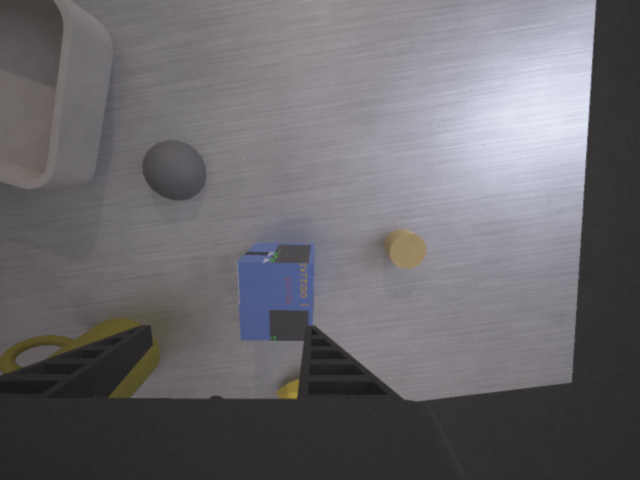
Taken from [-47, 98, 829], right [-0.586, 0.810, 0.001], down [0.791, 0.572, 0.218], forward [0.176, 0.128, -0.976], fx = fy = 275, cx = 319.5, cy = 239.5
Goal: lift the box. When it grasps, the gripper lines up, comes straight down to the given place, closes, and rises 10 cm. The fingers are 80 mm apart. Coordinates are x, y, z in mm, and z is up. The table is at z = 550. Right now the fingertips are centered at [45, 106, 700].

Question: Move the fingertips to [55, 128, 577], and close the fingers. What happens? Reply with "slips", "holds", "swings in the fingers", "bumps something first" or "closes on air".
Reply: holds

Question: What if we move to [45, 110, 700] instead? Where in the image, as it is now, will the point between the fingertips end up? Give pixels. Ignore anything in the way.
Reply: [235, 338]

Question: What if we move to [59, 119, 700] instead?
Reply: [234, 366]
